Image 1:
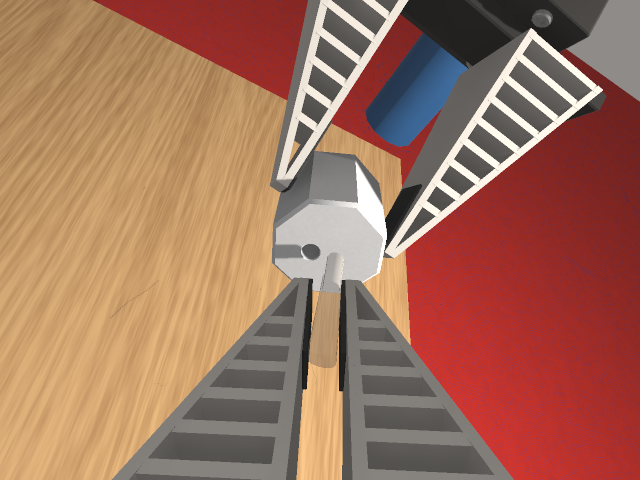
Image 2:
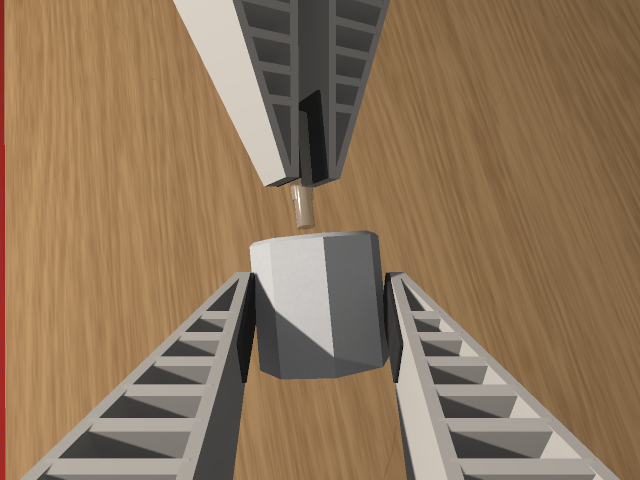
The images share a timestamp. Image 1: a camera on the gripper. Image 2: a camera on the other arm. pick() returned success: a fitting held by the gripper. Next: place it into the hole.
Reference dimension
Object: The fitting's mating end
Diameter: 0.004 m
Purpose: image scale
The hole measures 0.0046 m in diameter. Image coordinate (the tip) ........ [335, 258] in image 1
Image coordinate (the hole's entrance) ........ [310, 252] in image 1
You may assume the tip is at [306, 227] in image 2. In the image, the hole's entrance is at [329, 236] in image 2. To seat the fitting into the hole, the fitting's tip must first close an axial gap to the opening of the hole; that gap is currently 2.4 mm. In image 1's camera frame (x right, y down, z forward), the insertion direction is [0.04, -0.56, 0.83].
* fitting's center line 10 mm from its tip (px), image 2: [301, 185]
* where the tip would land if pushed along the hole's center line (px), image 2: [307, 237]
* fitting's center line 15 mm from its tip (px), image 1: [328, 307]
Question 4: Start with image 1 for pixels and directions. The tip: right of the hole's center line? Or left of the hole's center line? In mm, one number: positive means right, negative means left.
6
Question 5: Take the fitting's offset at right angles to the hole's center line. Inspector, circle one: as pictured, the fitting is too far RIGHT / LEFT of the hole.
Right
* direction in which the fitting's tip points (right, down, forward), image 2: [0.11, 0.96, -0.24]
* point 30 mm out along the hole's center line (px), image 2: [317, 110]
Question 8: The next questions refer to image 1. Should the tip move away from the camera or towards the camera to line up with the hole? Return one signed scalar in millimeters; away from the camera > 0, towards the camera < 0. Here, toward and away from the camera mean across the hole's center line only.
0
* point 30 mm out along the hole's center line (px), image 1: [301, 343]
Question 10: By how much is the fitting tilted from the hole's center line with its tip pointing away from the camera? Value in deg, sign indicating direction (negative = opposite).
-10
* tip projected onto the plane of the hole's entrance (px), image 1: [335, 252]
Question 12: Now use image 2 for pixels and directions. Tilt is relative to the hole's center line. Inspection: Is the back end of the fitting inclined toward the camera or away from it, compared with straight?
The back end is inclined 11° away from the camera.
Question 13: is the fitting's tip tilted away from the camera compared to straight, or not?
no
